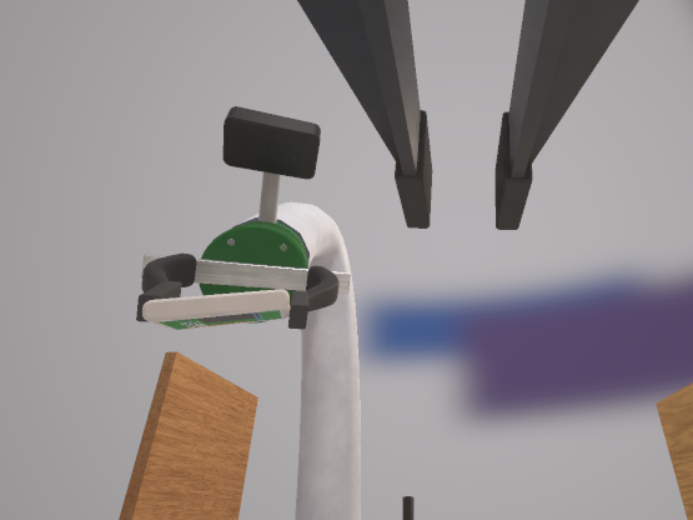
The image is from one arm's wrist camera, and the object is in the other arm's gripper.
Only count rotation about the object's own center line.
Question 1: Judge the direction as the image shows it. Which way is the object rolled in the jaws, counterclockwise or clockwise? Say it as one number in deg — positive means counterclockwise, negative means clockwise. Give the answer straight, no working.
10

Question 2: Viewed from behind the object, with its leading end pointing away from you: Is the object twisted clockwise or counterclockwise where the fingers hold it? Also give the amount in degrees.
Clockwise, 10 degrees

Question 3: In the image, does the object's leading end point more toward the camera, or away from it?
Toward
